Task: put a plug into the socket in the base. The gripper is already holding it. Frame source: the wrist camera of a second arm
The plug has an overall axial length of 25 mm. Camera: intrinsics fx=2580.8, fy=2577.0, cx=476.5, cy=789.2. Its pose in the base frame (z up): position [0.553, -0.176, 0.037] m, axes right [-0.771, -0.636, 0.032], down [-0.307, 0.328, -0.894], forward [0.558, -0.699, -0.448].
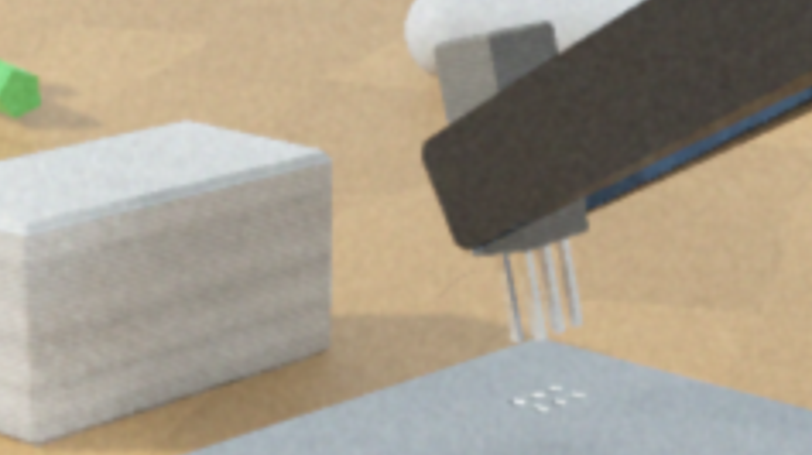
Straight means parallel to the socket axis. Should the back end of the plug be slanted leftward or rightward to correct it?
It should be slanted rightward.

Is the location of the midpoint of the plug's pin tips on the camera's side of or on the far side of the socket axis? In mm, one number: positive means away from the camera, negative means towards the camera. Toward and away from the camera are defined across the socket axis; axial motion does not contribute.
0.0

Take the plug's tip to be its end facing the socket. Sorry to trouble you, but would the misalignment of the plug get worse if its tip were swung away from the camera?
No

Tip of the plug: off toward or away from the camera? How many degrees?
Toward, 9°

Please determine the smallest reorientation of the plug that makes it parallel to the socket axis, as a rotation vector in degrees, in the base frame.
[1, -15, 0]

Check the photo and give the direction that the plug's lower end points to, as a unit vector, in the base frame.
[-0.27, -0.02, -0.96]

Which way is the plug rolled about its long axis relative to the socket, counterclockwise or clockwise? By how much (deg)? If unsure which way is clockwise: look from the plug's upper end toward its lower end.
0°
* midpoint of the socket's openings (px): (544, 399)
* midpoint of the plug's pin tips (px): (548, 333)
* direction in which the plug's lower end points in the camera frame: [0.19, 0.94, 0.30]
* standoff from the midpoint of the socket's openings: 5.8 mm
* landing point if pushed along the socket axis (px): (545, 398)
